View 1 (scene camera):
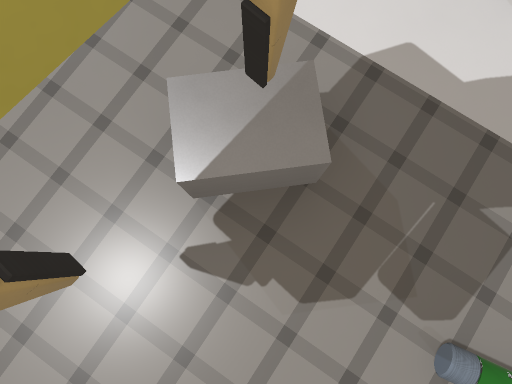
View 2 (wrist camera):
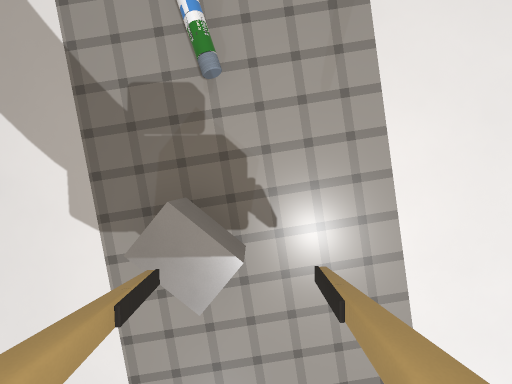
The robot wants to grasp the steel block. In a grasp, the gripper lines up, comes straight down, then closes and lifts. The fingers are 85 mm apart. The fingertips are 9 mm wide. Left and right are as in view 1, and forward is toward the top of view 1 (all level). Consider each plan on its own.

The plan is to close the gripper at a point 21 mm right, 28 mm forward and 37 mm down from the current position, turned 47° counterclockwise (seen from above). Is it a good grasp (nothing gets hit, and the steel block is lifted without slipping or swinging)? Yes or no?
Yes

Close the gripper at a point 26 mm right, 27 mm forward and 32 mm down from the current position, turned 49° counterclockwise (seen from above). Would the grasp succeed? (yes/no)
yes

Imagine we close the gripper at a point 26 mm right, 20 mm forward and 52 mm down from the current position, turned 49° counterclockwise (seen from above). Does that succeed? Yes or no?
Yes
